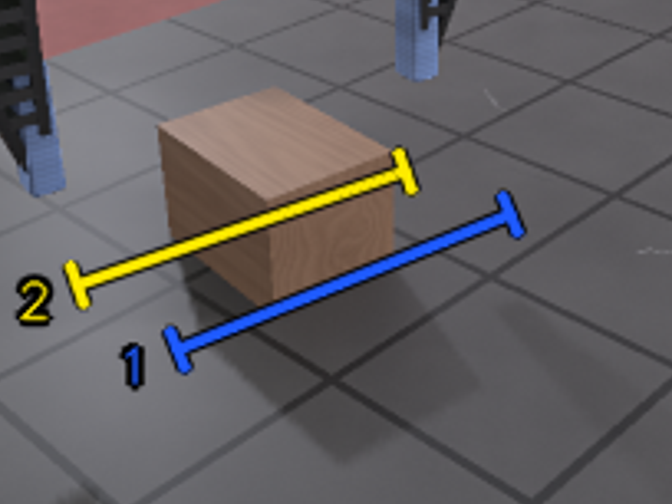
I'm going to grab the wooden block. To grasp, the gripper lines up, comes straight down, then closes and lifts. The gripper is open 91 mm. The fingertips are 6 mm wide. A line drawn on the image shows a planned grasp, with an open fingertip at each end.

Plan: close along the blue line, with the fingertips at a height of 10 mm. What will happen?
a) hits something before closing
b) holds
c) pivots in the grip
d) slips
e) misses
e
